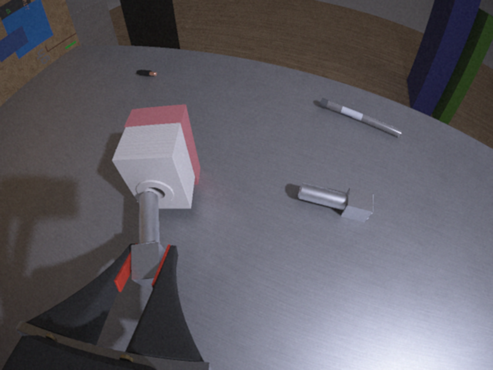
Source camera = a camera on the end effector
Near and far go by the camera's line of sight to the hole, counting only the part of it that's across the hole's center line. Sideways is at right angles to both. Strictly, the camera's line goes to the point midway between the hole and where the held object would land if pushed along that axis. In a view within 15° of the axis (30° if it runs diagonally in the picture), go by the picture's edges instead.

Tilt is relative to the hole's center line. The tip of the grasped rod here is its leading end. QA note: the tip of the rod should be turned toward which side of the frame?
Right
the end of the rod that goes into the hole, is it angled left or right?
left
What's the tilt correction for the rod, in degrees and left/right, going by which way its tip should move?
10° right
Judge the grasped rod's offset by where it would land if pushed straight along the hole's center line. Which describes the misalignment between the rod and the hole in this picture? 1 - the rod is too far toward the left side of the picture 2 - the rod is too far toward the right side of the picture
1
